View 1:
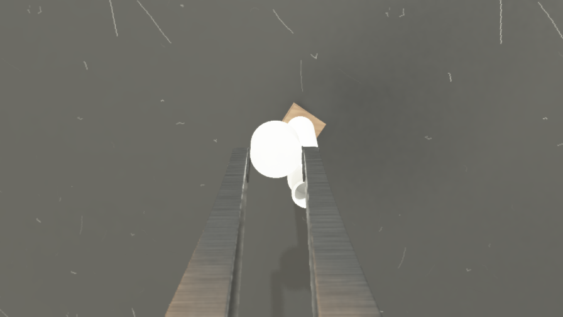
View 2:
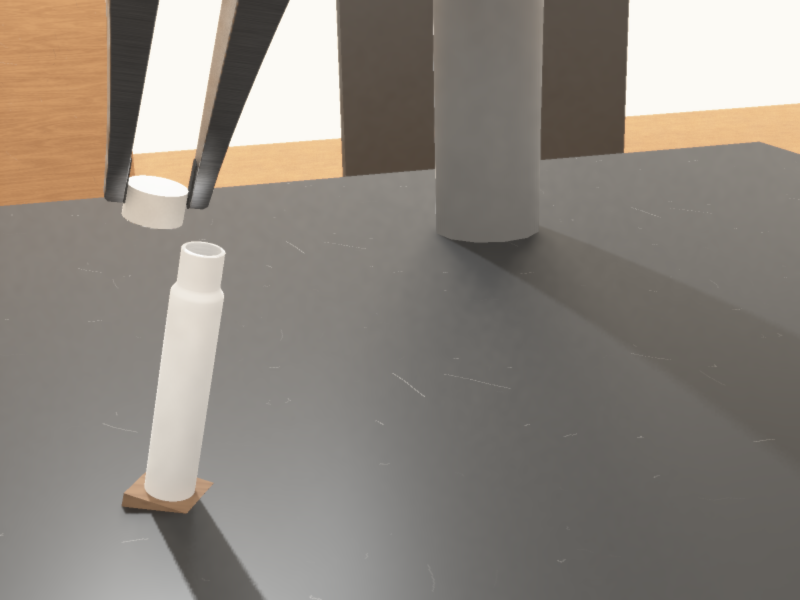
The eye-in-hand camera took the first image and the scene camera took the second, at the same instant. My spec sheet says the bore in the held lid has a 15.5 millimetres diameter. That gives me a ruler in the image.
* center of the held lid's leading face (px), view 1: (275, 143)
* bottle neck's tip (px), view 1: (307, 194)
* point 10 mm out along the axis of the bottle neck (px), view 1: (309, 205)
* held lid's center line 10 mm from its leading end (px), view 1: (276, 152)
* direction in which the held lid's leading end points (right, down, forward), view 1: [-0.04, -0.37, 0.93]
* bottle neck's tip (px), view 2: (203, 249)
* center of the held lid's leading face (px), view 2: (152, 218)
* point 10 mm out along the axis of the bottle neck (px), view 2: (207, 219)
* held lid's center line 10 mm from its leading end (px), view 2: (157, 189)
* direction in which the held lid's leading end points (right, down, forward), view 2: [-0.23, 0.91, 0.34]
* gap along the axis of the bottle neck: 0.0006 m
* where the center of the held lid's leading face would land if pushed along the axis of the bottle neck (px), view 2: (151, 220)
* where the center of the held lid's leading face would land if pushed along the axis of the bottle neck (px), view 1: (275, 143)
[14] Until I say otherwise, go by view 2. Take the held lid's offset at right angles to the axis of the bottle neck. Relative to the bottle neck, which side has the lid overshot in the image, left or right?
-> Left
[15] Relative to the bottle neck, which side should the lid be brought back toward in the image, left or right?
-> Right
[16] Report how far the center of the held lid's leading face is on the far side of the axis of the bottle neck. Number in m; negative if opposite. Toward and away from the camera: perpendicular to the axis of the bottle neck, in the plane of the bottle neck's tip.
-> +0.0202
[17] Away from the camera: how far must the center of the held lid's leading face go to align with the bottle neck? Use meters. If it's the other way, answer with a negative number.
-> -0.0202
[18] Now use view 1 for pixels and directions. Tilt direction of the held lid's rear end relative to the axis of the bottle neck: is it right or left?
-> right
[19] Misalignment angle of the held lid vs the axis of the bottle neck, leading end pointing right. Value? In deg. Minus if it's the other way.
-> -2
